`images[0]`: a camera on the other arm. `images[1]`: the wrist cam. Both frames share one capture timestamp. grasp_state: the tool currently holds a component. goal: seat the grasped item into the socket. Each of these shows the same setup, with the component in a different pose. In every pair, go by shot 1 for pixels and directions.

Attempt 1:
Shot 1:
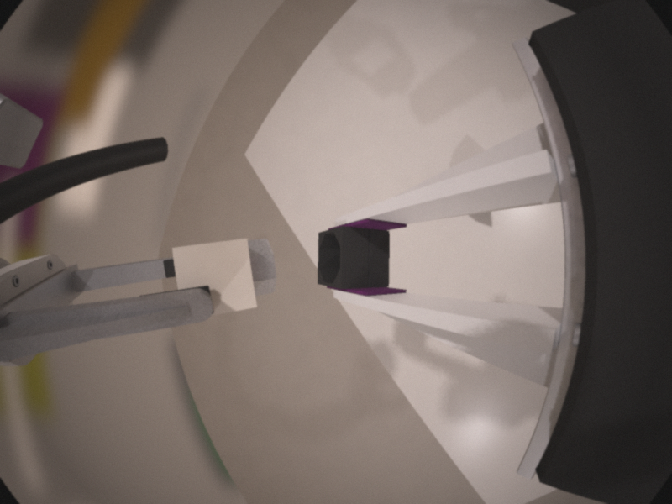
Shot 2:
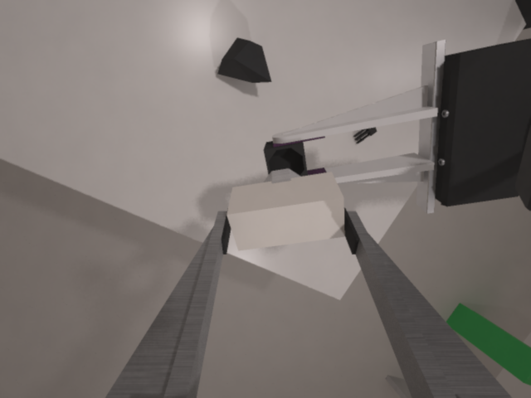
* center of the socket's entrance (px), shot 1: [328, 257]
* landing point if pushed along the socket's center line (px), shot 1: [326, 266]
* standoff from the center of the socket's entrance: 30.7 mm

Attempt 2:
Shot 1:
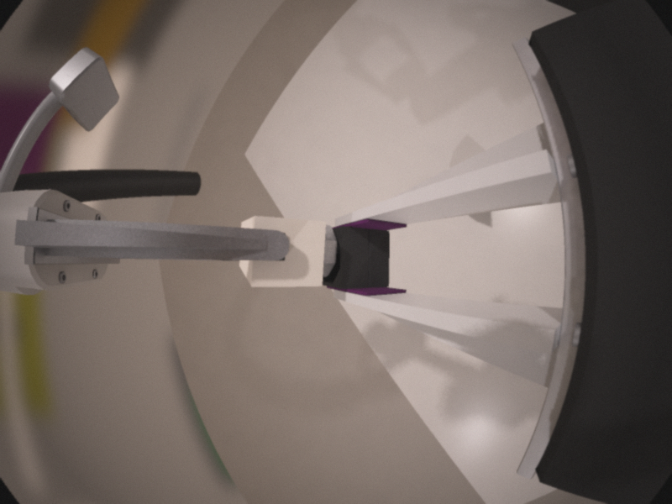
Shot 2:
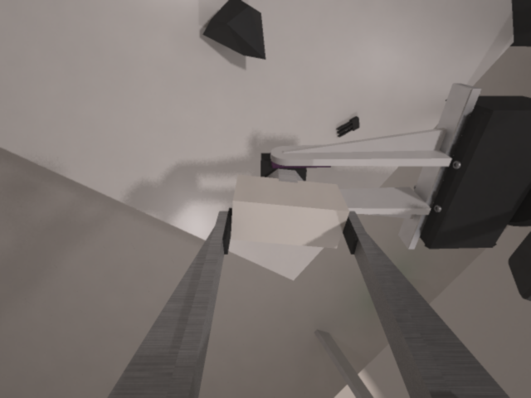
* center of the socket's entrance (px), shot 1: [328, 257]
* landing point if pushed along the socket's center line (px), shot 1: [328, 250]
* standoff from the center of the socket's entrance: 1.8 mm
